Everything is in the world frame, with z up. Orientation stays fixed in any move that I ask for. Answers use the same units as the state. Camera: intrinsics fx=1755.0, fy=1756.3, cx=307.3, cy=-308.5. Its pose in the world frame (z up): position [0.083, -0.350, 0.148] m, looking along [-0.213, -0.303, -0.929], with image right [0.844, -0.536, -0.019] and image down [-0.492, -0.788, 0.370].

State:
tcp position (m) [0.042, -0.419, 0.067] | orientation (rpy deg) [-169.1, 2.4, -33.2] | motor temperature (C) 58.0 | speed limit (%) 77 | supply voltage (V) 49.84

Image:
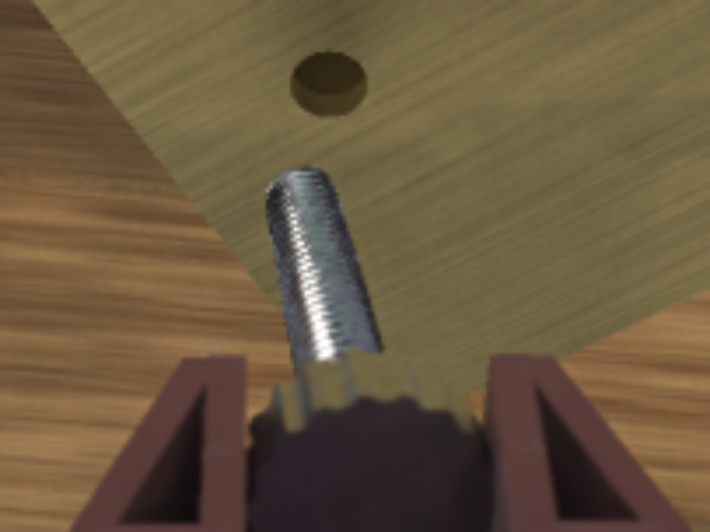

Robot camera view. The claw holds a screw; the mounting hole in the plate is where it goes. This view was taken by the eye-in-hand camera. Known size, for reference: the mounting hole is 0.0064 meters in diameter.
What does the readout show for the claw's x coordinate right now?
0.042

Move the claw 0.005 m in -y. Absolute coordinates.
[0.042, -0.424, 0.067]

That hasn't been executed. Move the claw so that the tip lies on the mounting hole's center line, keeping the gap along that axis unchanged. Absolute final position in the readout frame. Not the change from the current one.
[0.045, -0.417, 0.067]
